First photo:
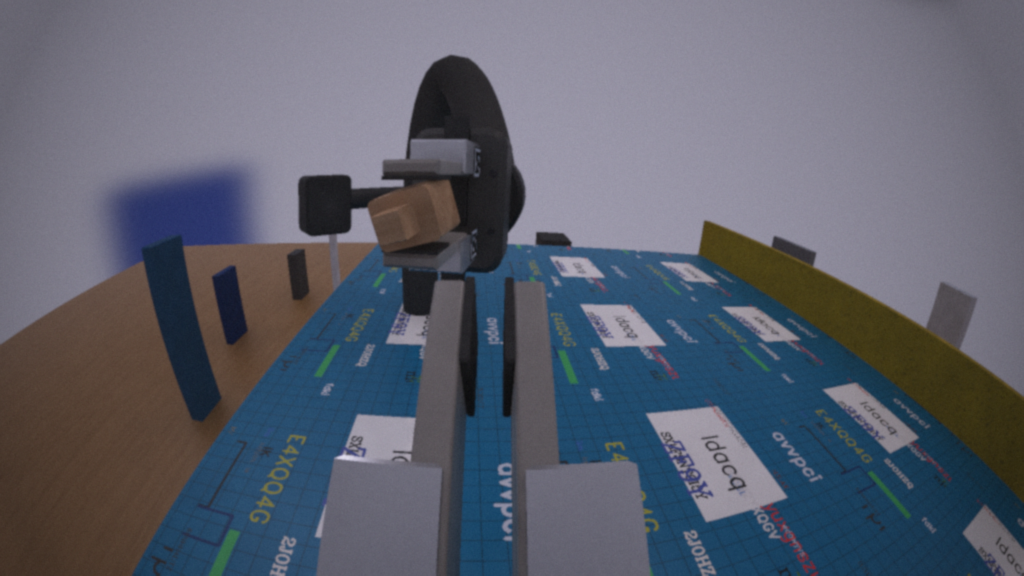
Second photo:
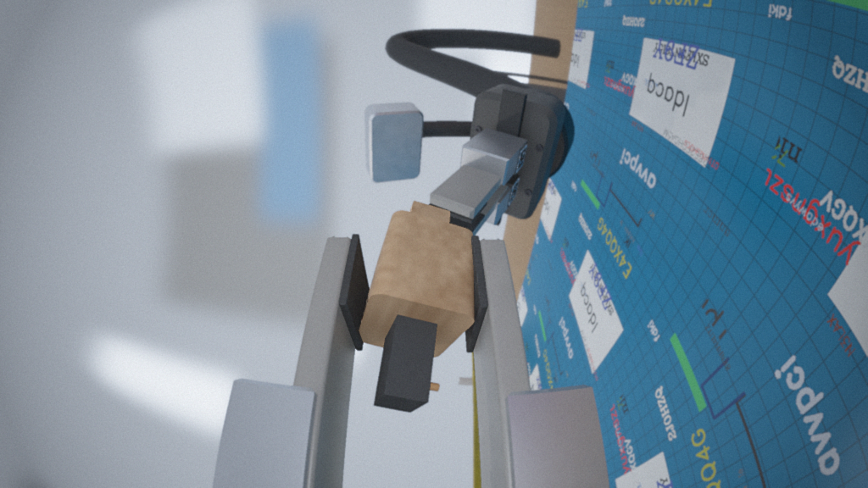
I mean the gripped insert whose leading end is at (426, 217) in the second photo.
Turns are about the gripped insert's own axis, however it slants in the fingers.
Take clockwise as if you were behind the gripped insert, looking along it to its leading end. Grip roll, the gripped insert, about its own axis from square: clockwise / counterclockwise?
clockwise
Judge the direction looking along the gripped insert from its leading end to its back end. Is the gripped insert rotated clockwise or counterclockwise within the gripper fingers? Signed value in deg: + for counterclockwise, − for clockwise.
+16
